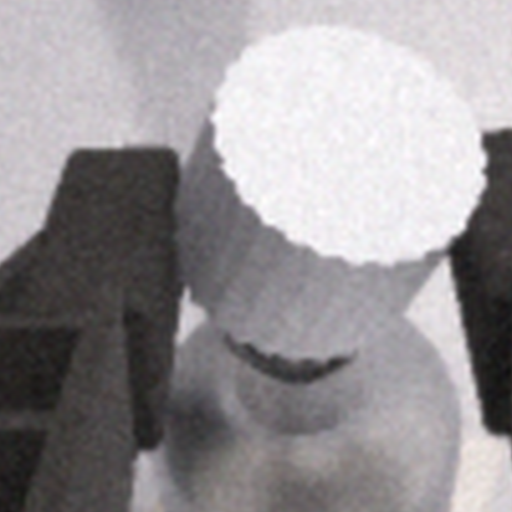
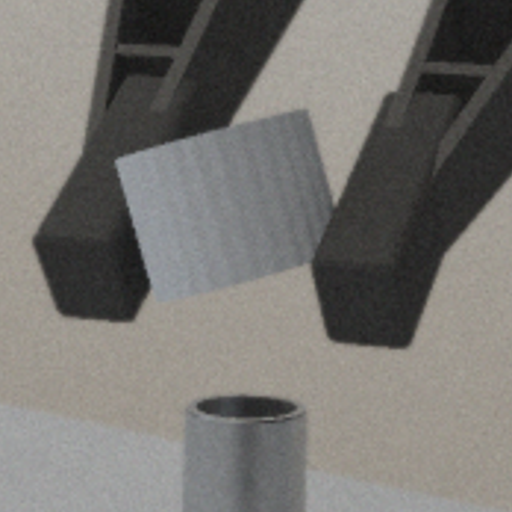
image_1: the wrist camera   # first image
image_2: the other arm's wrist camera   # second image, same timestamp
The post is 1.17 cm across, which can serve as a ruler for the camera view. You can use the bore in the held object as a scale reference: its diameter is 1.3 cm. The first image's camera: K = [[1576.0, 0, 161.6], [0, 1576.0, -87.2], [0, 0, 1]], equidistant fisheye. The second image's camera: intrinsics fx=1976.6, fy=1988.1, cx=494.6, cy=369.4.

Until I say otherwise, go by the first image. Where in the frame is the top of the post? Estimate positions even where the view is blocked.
(298, 316)

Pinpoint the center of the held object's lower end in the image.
(293, 244)

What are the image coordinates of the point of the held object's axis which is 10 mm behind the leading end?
(335, 169)

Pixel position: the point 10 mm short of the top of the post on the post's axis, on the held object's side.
(294, 253)

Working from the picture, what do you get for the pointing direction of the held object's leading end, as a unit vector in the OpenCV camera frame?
[-0.21, 0.66, 0.72]

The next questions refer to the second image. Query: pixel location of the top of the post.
(246, 406)

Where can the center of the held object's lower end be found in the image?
(252, 275)

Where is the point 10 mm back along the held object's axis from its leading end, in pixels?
(222, 172)

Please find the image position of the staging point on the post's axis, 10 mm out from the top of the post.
(248, 302)

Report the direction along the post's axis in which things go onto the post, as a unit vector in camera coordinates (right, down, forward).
[-0.04, 0.98, 0.20]

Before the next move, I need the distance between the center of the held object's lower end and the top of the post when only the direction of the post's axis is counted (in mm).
12.4

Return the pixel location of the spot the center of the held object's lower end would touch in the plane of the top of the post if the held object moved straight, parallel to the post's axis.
(249, 405)

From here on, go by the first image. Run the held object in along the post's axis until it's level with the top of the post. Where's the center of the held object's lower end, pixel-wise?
(298, 324)

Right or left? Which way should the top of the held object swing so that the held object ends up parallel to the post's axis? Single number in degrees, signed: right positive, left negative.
-18

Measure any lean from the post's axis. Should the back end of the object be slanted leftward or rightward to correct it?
It should be slanted leftward.

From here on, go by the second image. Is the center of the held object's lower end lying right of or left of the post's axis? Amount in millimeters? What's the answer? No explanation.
0.3 mm right
